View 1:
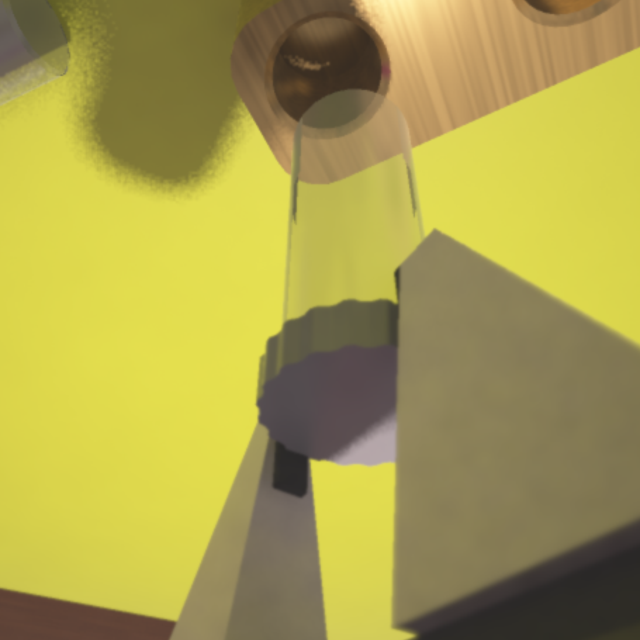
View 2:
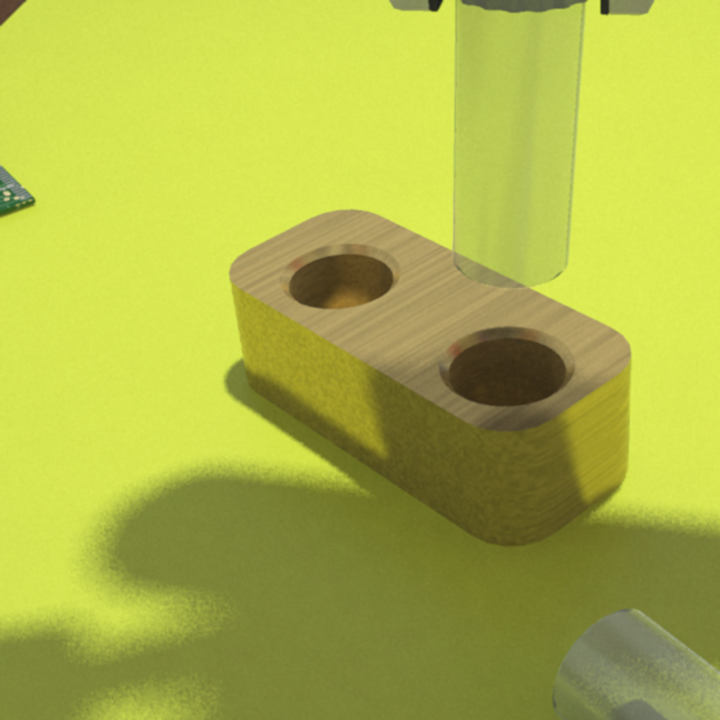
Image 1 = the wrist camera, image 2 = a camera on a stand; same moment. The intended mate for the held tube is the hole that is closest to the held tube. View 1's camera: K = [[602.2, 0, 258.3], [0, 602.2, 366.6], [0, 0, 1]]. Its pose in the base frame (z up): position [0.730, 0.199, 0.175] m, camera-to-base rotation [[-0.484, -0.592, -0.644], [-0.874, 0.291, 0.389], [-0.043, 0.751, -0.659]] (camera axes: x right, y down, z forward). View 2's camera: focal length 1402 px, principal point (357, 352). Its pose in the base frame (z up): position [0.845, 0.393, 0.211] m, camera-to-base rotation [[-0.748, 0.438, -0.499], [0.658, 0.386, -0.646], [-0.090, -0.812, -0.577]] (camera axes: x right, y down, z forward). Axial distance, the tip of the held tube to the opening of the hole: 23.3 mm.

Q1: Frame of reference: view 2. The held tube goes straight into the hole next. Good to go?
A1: Not yet. Swing the held tube's tail end 3° left, pivoting on its tip. Move the held tube 0.0015 m left and 0.0050 m closer to the camera. Then slide it straight in.
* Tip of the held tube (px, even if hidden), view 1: (350, 143)
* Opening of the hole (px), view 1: (326, 80)
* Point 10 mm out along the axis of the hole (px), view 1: (328, 100)
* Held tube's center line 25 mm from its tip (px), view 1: (353, 218)
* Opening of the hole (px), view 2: (506, 365)
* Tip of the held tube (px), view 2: (510, 260)
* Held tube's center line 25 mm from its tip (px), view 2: (514, 153)
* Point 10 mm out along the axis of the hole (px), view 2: (505, 326)
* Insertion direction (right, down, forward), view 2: [0.09, 0.81, 0.58]
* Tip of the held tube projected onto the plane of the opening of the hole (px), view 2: (513, 351)
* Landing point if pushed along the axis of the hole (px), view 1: (344, 92)
